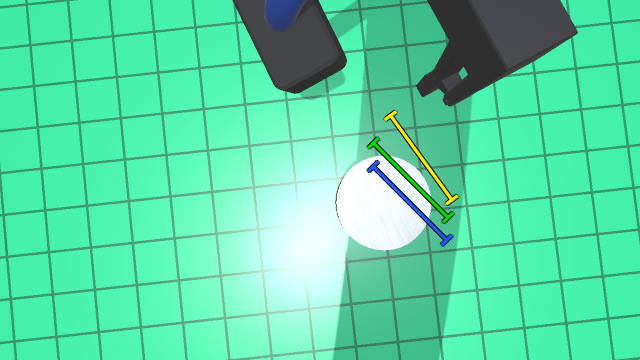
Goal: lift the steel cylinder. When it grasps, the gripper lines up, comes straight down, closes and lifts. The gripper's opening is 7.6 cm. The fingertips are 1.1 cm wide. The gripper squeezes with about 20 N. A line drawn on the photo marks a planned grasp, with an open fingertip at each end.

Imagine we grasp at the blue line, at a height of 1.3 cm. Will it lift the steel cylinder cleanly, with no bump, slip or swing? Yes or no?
No
